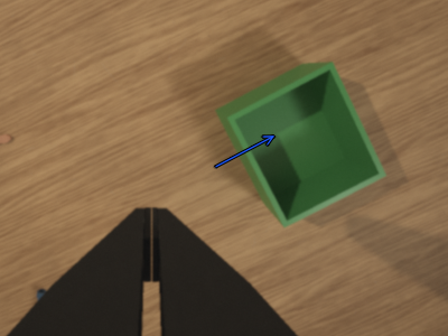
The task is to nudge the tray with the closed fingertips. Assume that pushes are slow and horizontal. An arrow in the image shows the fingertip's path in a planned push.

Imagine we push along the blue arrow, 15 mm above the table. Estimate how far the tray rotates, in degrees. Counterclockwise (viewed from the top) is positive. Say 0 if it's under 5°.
-16
